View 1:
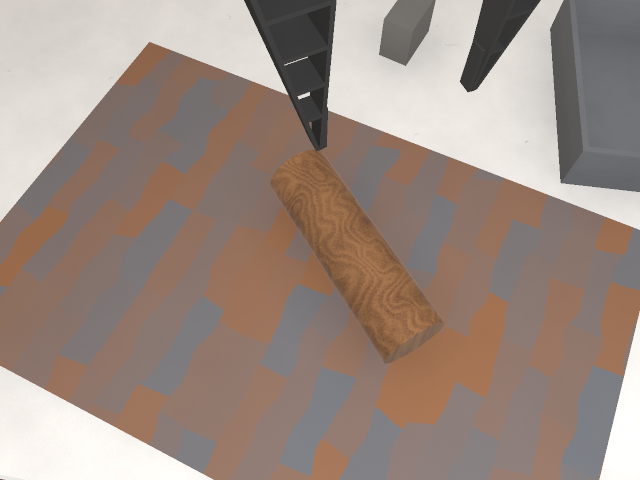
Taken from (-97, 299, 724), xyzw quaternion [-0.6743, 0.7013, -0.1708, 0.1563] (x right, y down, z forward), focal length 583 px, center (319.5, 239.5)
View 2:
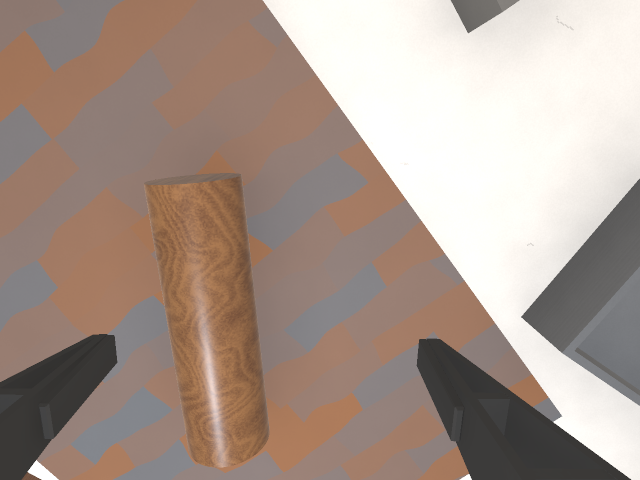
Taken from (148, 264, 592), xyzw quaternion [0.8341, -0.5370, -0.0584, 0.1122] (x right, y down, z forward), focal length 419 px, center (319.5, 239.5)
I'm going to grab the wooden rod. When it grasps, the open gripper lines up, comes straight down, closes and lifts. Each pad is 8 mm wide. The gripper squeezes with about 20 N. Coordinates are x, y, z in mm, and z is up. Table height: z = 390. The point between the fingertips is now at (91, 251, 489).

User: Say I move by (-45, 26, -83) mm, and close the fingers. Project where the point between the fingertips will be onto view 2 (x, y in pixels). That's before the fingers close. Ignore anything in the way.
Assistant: (198, 321)

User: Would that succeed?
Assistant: Yes

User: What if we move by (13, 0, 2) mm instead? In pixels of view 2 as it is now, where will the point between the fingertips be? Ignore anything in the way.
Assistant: (289, 313)

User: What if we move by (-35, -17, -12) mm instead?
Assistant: (279, 440)

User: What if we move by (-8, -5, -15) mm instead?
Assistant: (278, 353)

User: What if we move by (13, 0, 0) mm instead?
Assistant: (287, 310)
